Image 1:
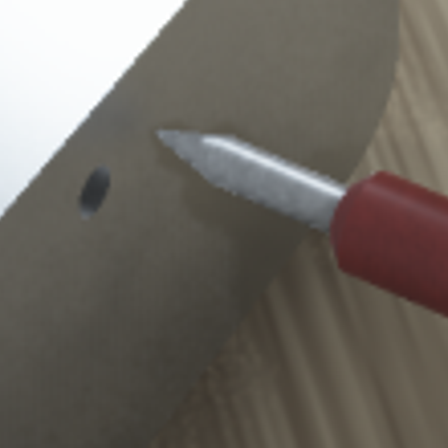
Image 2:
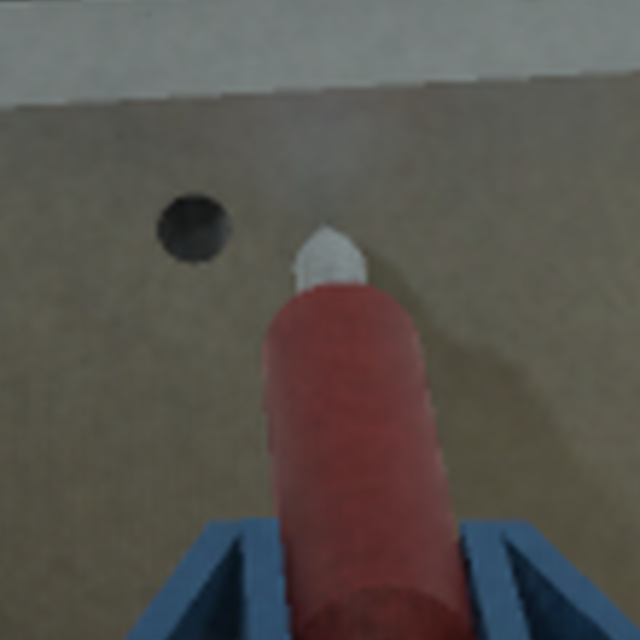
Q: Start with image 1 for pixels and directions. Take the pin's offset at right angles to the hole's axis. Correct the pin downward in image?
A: Yes

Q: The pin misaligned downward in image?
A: No

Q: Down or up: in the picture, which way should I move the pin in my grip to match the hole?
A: down

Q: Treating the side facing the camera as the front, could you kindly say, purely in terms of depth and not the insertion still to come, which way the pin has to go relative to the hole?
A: Toward the front

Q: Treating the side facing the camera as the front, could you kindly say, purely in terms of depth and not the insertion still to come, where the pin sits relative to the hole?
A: Behind it
